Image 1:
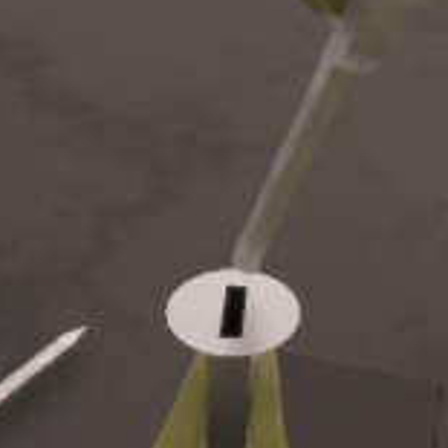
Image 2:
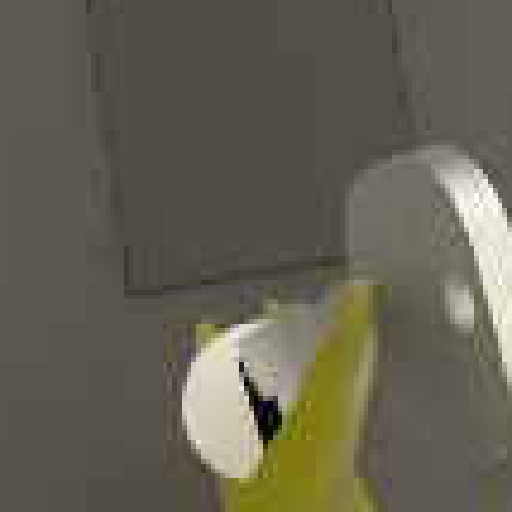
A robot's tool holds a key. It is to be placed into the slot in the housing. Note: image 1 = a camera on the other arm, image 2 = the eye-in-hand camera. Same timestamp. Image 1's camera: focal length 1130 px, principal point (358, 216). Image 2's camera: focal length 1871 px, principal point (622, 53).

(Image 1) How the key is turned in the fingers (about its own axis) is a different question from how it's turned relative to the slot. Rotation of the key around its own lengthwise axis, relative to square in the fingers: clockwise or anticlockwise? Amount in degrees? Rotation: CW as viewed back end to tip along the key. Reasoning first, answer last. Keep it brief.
Across its tip, its midline runs from (231, 261) to (249, 267)
Square in the fingers, that would run from (232, 259) to (248, 269)
So it's rolled about 21° anticlockwise
=> anticlockwise, 21 degrees

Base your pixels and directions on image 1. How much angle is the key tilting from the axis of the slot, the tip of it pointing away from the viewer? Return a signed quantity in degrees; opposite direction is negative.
5

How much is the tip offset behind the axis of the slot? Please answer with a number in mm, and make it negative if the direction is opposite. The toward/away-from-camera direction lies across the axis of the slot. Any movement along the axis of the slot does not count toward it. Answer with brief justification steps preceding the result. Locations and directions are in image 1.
Tip at (240, 264), slot at (233, 311)
Gap along the axis ≈ 2.9 mm
Pushed straight in, it lands at (239, 284)
Its miss has a component of 26.7 px away from the viewer
Scale that way ≈ 5.71 px/mm
Offset = 26.7 / 5.71 = 4.7 mm
=> 4.7

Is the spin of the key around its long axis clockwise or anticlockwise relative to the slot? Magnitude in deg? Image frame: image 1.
clockwise, 1 degree

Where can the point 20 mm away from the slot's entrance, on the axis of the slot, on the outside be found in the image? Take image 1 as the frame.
(236, 158)

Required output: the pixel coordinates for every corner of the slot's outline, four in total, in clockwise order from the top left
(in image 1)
(226, 285), (248, 286), (241, 339), (218, 337)

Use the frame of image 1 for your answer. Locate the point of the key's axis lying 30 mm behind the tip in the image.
(343, 50)

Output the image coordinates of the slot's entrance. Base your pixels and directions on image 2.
(263, 401)

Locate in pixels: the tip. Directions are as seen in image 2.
(251, 350)

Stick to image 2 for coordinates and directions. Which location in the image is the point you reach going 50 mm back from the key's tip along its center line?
(486, 295)

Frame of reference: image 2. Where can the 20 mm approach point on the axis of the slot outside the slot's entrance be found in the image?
(262, 400)

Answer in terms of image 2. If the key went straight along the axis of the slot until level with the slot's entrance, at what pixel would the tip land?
(251, 351)
